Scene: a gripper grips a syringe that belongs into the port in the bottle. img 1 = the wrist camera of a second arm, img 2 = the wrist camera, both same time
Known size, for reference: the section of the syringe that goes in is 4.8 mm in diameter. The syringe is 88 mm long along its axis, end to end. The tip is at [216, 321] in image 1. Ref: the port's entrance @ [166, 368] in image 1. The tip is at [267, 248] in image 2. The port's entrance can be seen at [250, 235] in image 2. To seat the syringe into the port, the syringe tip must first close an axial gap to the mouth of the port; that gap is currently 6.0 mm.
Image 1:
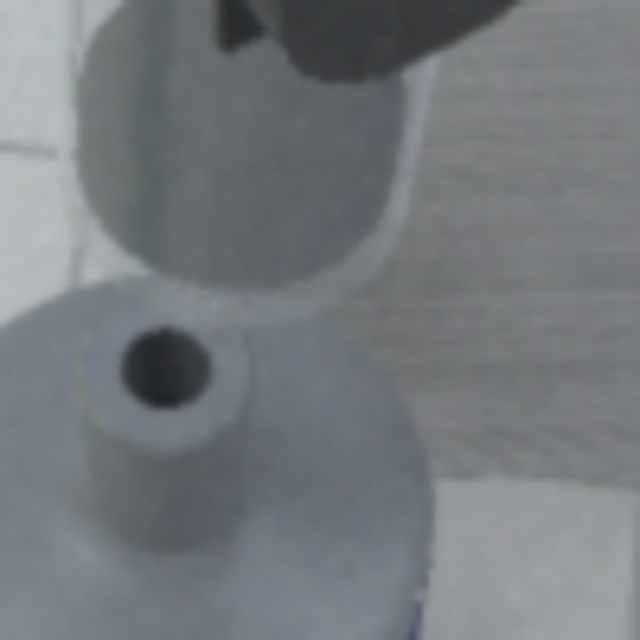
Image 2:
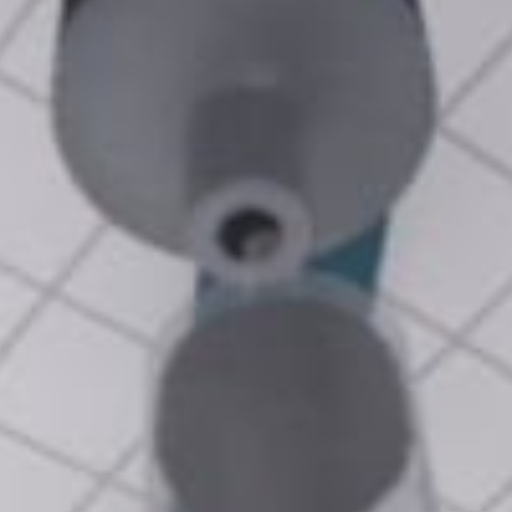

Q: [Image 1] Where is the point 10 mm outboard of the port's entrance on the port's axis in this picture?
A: [165, 294]

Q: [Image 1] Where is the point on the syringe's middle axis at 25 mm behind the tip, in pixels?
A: [240, 110]

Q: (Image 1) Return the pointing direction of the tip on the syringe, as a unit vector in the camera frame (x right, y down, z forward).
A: [-0.08, 0.54, 0.84]

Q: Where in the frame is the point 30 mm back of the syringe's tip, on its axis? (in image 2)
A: [287, 479]

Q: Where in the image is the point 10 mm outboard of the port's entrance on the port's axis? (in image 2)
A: [253, 304]

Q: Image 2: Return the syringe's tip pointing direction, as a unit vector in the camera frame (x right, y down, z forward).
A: [0.01, -0.69, 0.72]

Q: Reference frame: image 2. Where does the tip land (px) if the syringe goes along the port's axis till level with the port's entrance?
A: [264, 208]

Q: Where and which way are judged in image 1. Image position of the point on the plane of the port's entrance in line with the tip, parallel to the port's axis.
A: [215, 365]

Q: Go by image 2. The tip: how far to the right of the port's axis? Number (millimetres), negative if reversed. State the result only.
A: +1.4

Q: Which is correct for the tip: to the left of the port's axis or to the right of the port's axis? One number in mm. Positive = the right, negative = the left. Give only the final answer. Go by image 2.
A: +1.4

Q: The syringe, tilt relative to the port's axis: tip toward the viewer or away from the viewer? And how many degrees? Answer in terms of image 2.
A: away, 2 degrees

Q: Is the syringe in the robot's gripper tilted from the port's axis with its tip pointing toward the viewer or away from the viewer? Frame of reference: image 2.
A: away

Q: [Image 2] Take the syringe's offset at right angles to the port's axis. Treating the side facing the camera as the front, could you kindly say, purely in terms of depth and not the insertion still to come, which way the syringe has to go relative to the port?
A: Toward the back

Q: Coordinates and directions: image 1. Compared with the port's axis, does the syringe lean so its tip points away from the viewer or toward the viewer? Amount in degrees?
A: 0 degrees
